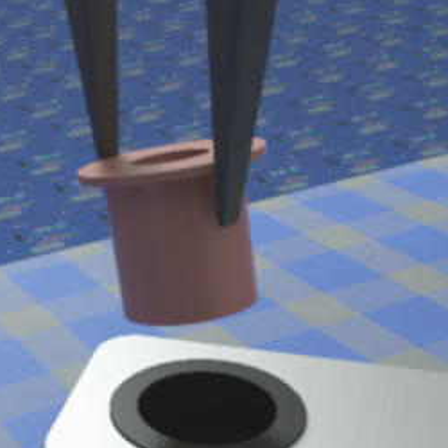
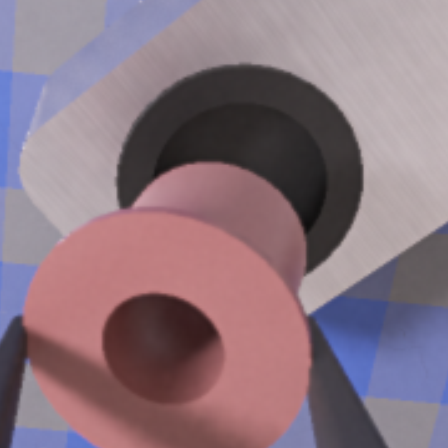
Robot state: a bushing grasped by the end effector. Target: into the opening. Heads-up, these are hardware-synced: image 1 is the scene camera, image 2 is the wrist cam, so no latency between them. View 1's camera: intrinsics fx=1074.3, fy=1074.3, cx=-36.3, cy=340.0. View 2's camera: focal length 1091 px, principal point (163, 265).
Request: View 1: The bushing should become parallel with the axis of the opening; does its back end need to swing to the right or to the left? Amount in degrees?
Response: Right, 9°
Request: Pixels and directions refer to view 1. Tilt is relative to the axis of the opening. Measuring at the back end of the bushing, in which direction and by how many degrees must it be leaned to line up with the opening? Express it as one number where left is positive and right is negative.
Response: -9°
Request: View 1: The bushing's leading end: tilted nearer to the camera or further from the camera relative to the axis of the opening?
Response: Nearer
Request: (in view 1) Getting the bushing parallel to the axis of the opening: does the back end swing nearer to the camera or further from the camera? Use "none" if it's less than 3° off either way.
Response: Nearer
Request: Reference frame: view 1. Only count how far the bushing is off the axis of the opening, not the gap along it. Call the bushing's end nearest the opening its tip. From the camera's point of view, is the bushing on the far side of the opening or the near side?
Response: The far side
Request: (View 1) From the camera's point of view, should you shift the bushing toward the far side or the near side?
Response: The near side
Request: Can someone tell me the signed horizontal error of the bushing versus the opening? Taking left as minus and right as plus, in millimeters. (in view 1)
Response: -4.3 mm
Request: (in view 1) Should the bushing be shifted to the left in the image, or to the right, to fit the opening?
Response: It should be shifted to the right.
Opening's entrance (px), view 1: (206, 406)
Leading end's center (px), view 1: (190, 305)
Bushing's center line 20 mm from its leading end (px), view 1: (177, 216)
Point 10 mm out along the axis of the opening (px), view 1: (207, 368)
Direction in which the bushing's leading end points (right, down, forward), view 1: [0.19, 0.95, 0.26]
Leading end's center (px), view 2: (215, 249)
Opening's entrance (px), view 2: (239, 186)
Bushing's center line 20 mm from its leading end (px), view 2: (185, 306)
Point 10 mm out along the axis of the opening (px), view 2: (243, 209)
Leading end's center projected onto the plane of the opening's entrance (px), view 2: (209, 192)
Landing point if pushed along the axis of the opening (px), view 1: (187, 397)
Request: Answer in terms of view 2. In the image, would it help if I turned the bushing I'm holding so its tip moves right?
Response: No
